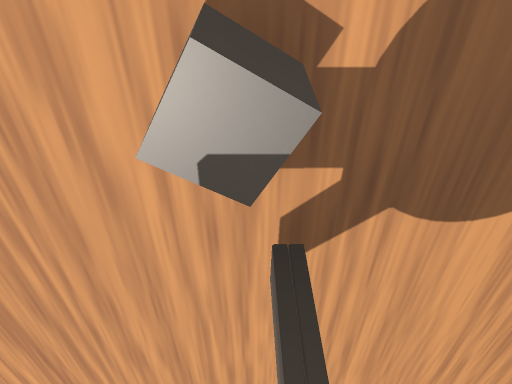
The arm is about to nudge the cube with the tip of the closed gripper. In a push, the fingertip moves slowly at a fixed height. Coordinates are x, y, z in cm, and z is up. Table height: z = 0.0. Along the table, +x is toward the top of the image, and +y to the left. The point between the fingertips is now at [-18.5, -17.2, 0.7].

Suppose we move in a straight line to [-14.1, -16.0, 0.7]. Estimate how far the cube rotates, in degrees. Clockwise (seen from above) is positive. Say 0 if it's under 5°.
0

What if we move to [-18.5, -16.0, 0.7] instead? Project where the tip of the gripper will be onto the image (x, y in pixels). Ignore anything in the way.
[237, 262]
